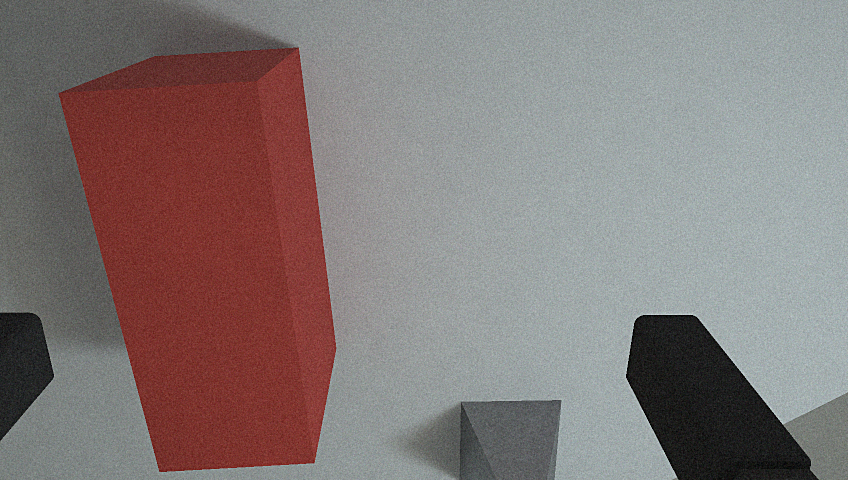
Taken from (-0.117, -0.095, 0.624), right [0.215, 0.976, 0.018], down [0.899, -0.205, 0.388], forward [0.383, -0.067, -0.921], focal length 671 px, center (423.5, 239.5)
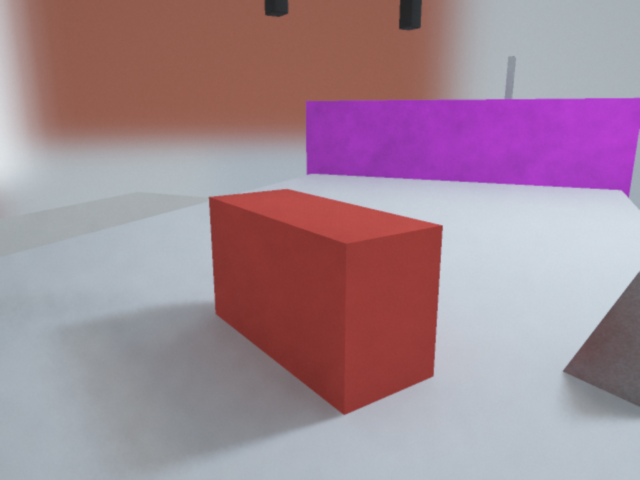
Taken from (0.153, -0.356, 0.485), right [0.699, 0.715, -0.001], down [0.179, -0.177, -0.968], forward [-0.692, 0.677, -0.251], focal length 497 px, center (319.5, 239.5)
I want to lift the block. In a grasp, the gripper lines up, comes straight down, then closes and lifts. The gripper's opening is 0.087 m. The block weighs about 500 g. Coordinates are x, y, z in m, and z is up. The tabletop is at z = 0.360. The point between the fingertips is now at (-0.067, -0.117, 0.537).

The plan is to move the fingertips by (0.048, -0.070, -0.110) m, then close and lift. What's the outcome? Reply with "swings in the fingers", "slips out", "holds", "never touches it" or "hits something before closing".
holds

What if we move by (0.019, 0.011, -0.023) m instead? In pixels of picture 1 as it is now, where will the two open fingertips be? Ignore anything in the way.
(208, 354) and (662, 355)
